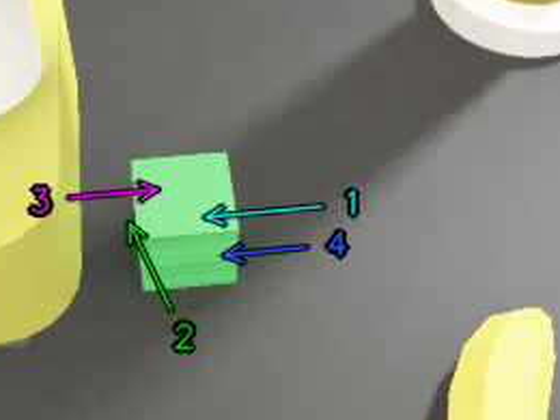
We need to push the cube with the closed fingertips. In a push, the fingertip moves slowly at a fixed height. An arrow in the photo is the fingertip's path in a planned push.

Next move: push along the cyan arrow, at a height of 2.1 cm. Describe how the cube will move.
It slides along with almost no turn.
